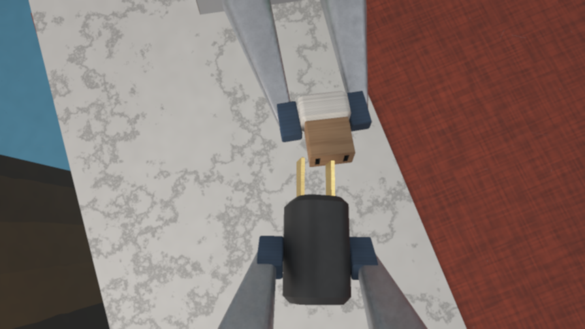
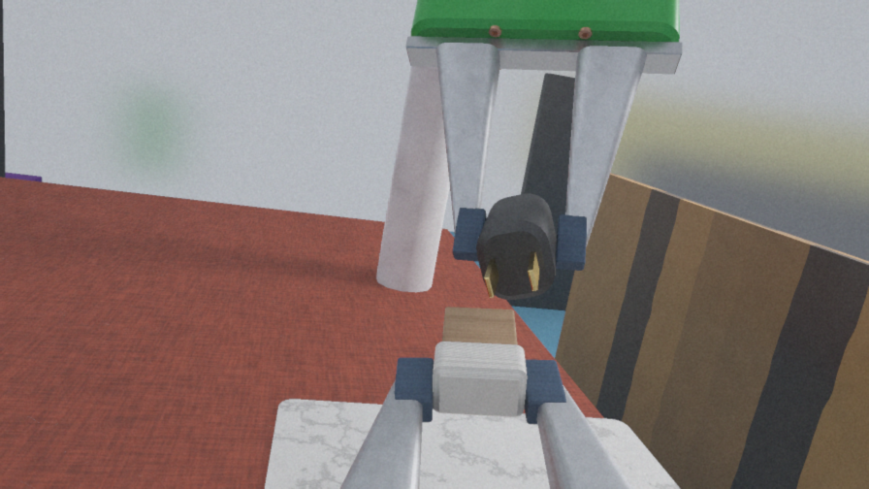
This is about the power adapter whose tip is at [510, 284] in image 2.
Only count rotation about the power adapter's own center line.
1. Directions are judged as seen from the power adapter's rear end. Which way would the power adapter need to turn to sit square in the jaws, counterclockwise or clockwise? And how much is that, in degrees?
16° counterclockwise
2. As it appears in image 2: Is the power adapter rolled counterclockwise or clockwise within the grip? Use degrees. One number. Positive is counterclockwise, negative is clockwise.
16
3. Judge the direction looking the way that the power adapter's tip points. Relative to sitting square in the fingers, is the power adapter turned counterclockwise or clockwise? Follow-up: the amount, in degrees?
16° clockwise
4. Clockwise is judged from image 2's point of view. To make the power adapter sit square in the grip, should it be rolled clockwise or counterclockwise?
Clockwise
